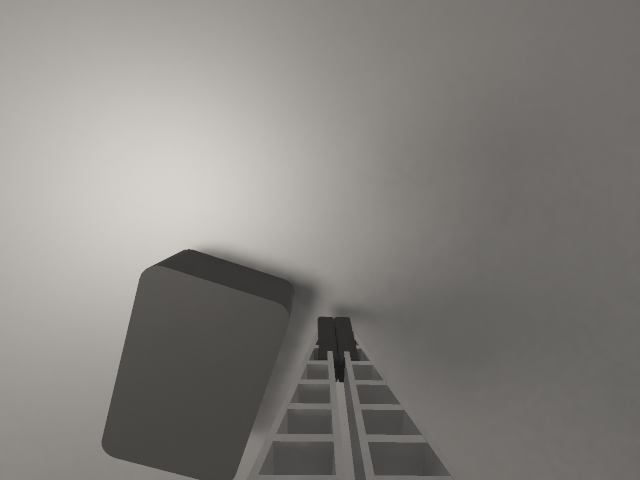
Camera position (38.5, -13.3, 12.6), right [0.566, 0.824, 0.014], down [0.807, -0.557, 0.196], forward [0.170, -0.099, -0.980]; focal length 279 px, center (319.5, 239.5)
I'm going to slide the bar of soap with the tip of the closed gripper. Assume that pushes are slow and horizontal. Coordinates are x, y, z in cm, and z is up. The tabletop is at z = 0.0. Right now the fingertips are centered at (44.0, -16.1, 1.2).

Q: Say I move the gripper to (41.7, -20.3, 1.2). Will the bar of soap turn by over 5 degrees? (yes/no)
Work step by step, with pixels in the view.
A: The push goes from (333, 326) to (226, 336).
In the view, it goes mostly left.
The center of mass is at (204, 363).
The push's line passes above the center of mass.
Pushing left, above the center of mass, turns it counterclockwise.
Answer: yes
